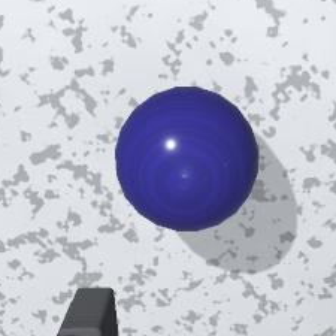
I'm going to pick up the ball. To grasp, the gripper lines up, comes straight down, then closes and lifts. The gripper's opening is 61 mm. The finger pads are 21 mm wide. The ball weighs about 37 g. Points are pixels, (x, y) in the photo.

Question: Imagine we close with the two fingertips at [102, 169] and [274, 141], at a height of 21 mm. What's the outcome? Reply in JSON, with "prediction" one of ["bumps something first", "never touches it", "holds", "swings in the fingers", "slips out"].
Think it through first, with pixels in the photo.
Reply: Way in: clear.
The fingers overlap it by 28 mm from their tips.
Width at the pads: 49 mm
Once gripped, the pads press on it head-on.
Weight: about 37 g
Center of mass: [187, 159], 1 mm horizontally from the middle of where it's gripped
The pads can hold that.
Answer: {"prediction": "holds"}
